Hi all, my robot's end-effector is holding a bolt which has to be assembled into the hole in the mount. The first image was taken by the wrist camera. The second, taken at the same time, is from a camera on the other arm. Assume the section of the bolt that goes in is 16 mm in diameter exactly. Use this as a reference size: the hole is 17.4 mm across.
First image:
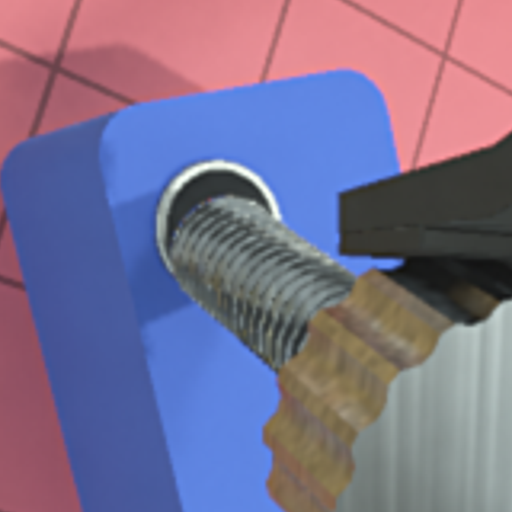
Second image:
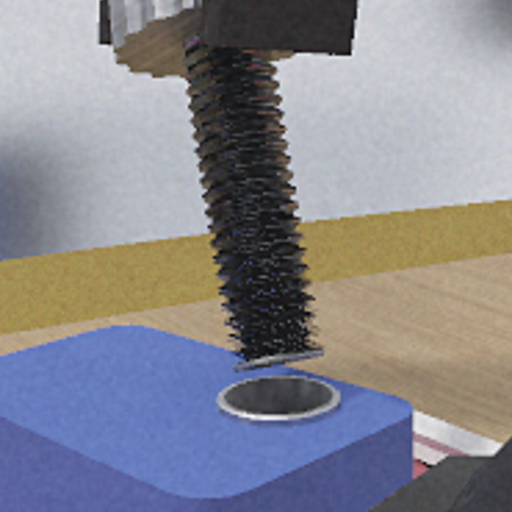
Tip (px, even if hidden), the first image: (221, 248)
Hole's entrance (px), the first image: (222, 228)
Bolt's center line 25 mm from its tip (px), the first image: (301, 313)
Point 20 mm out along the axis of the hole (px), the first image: (292, 220)
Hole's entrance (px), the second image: (278, 395)
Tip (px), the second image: (279, 364)
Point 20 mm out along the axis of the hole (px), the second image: (276, 271)
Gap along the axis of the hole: 3.9 mm
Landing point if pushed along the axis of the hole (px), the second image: (280, 387)
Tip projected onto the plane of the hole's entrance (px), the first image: (208, 249)
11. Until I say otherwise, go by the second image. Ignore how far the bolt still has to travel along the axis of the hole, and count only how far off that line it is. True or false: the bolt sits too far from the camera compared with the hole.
True
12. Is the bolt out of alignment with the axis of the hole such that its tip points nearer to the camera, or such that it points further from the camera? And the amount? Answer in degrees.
19 deg nearer
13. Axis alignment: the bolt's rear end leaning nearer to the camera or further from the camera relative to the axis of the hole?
Further
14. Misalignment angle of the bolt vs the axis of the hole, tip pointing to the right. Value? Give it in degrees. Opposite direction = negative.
+10
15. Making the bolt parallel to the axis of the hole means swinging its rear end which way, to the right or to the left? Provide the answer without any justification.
Right
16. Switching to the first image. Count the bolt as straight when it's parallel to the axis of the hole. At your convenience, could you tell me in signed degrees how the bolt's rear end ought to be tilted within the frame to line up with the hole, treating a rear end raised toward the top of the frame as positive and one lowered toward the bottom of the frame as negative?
+21°
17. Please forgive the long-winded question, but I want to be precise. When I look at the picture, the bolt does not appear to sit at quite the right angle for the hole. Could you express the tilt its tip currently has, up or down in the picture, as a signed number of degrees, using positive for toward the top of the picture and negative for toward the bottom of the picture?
+21°
